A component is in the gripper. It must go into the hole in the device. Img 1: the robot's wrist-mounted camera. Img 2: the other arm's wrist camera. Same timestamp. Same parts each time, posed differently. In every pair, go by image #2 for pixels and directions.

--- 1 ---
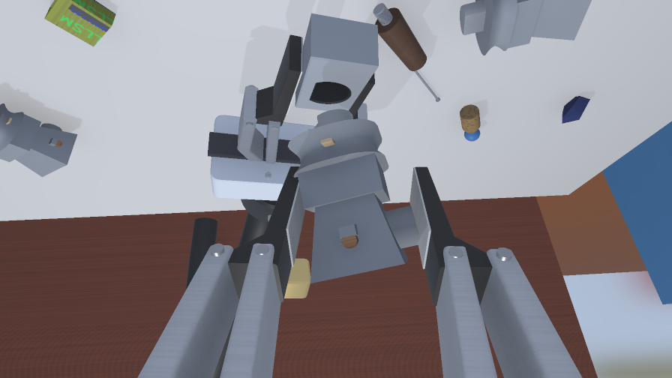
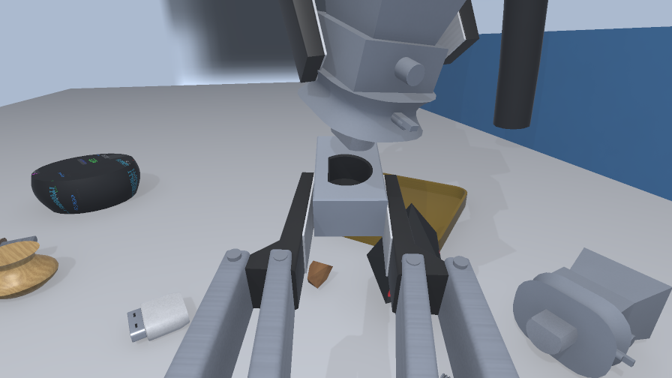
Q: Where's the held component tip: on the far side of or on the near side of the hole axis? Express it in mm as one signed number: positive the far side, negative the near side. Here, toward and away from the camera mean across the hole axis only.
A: 1.9
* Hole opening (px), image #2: [345, 168]
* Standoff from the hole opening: 13.6 mm

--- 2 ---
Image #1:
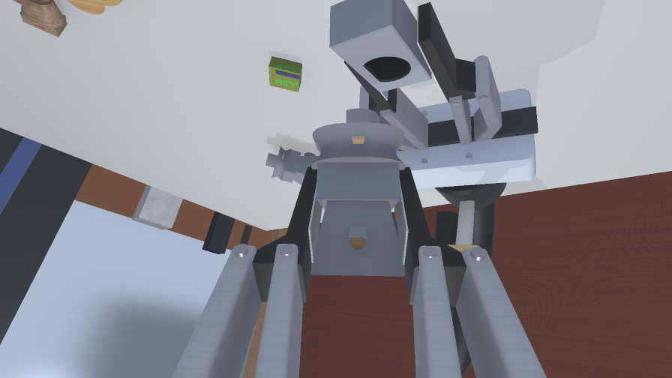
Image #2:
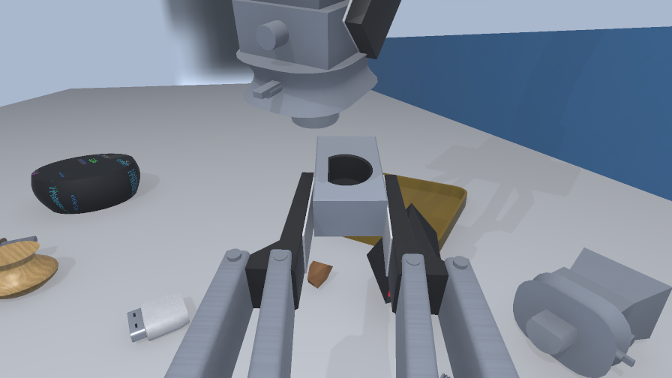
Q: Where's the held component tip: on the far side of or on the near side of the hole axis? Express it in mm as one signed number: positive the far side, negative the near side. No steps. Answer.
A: 4.3
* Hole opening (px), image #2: [345, 168]
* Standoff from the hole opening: 22.6 mm
